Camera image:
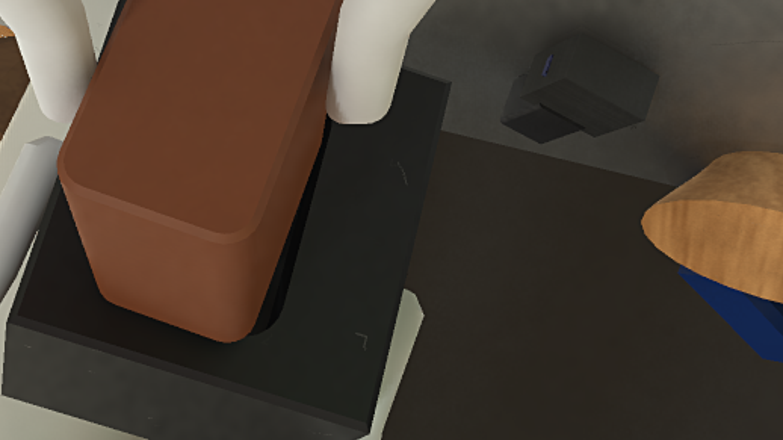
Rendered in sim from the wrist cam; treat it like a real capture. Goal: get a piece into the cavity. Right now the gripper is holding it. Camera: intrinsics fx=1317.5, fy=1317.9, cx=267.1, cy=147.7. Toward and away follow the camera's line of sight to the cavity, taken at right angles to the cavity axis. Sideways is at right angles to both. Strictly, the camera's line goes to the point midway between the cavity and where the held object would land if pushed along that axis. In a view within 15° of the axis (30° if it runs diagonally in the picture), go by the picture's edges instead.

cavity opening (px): (219, 186)
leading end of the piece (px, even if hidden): (212, 206)
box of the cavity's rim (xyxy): [85, 35, 340, 347]
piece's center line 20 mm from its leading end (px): (209, 139)
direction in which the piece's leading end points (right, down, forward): [-0.02, 0.37, 0.93]
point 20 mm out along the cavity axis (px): (251, 127)
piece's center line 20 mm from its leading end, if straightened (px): (244, 148)
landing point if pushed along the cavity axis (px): (209, 211)
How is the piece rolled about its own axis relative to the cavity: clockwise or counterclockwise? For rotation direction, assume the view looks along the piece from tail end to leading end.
clockwise
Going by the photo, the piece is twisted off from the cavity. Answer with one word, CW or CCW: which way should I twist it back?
CCW
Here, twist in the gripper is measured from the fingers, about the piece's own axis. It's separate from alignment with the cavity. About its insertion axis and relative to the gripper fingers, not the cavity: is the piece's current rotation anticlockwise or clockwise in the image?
clockwise
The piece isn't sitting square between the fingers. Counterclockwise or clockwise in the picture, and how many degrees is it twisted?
Clockwise, 20°
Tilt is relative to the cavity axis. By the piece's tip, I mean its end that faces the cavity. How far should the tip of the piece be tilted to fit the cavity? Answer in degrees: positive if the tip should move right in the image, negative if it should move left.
-10°
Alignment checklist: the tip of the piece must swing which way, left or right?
left
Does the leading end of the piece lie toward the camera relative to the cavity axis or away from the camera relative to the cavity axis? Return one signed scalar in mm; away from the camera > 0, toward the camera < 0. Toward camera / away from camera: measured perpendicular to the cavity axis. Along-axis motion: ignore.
-3.2
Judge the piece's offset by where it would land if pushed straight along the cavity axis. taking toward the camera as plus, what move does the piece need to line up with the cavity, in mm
-3.2 mm
